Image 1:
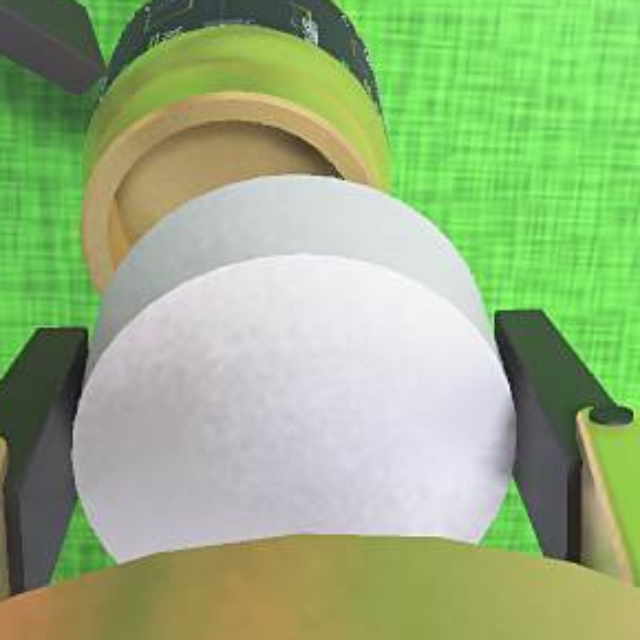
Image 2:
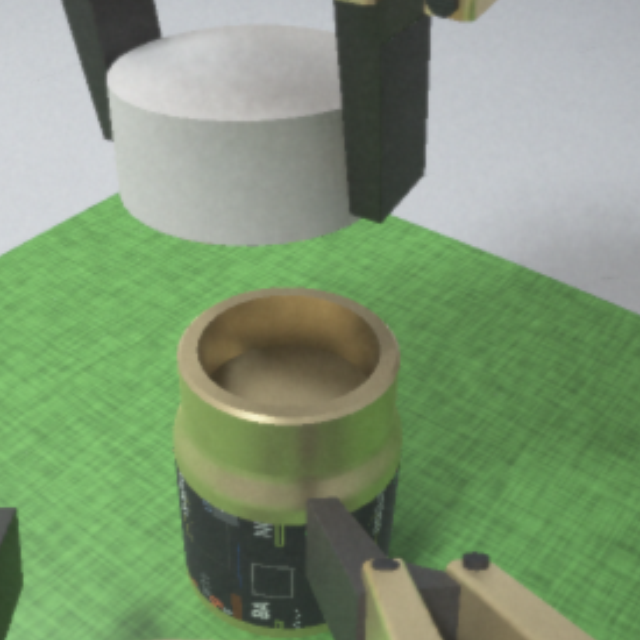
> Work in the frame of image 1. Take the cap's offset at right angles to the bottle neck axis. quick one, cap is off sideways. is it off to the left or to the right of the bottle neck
to the right

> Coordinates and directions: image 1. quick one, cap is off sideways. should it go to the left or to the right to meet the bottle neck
to the left
